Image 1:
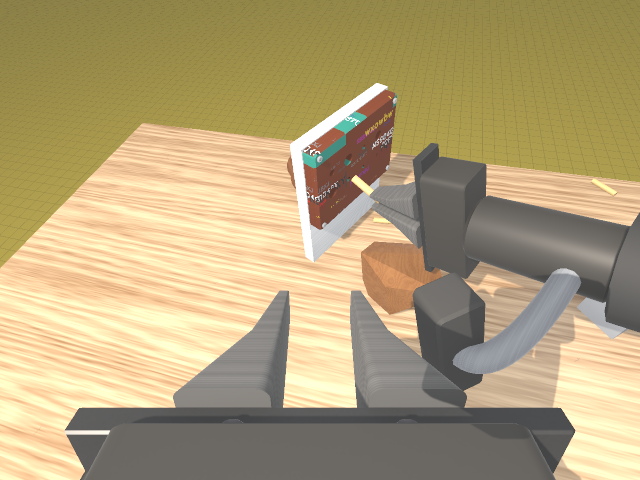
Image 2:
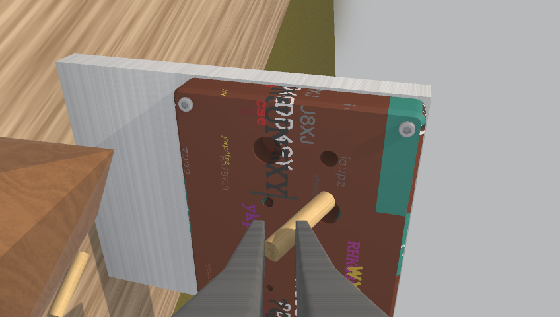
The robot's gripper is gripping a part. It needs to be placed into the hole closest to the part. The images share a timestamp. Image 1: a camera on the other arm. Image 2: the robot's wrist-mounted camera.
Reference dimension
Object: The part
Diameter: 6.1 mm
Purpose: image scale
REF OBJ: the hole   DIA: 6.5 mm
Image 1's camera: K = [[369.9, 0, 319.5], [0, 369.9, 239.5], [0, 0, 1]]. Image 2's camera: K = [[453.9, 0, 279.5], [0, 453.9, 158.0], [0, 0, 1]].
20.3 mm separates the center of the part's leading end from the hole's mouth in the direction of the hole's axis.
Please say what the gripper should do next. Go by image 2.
Swing the part's tail end 20° right and 6° toward the camera, pivoting on its tip. Move the part 3.7 mm left and 2.3 mm toward the camera. Then push it straight in.
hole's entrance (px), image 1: [332, 173]
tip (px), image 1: [353, 178]
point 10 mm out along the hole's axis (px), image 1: [341, 177]
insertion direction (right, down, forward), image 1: [-0.76, -0.48, 0.45]
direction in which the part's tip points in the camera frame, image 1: [-0.74, -0.66, 0.15]
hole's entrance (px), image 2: [328, 158]
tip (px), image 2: [326, 200]
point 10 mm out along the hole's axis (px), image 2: [323, 173]
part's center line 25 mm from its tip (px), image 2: [279, 243]
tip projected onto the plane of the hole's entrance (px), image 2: [337, 168]
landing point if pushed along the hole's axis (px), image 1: [334, 168]
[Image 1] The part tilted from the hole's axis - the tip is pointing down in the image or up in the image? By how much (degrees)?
up, 13°
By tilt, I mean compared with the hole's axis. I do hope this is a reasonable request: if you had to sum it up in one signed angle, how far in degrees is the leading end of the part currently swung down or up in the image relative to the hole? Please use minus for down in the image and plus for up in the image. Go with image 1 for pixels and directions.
+13°
